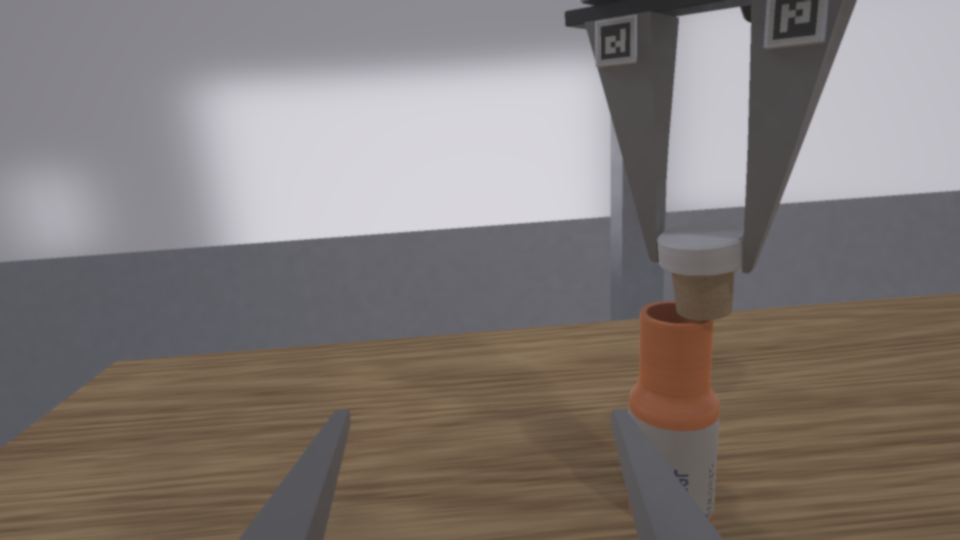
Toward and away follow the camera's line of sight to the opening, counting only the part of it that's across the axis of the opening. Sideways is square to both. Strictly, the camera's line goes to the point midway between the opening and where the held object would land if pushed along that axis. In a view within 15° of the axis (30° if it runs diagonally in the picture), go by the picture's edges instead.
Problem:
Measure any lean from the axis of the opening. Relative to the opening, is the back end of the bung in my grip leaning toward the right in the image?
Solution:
No
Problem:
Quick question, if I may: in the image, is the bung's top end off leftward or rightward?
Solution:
It is off 4° leftward.
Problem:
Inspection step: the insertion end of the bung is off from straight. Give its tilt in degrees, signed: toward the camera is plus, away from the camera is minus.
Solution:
-4°
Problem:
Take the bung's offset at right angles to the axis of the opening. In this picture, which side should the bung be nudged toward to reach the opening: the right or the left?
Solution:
It should be nudged toward the left.
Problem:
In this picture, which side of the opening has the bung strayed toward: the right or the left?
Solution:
It has strayed toward the right.
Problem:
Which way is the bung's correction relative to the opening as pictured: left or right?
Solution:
Left
